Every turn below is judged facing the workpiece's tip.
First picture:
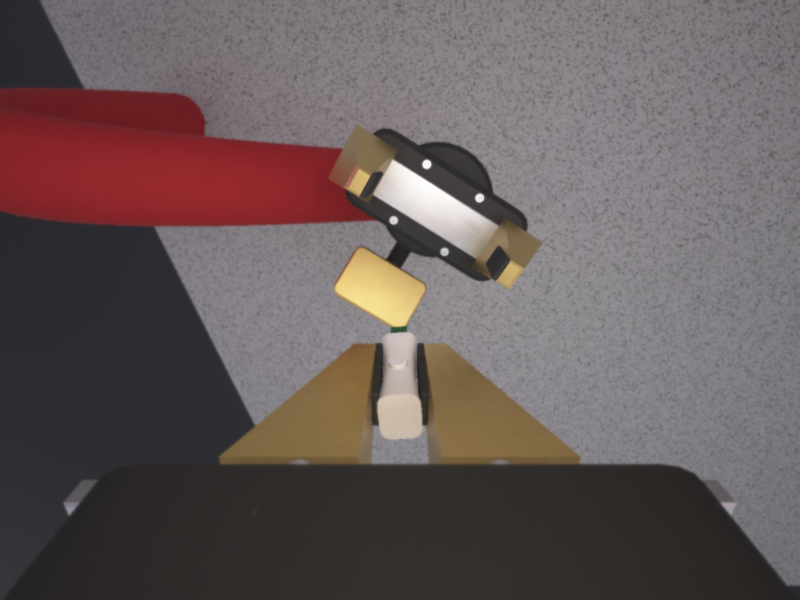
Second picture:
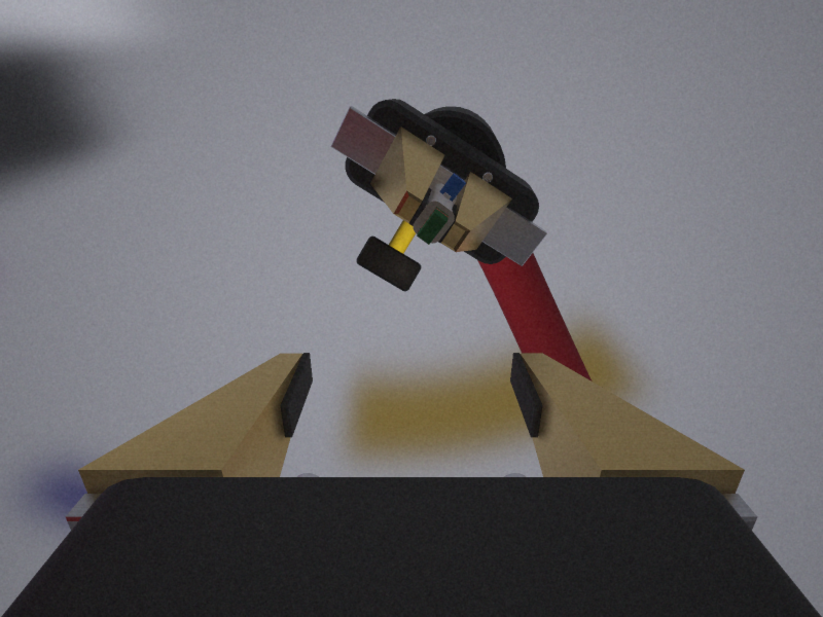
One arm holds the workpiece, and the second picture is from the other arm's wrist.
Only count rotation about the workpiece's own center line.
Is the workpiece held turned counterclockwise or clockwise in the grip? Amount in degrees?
Clockwise, 5°
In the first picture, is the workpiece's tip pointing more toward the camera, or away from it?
Away
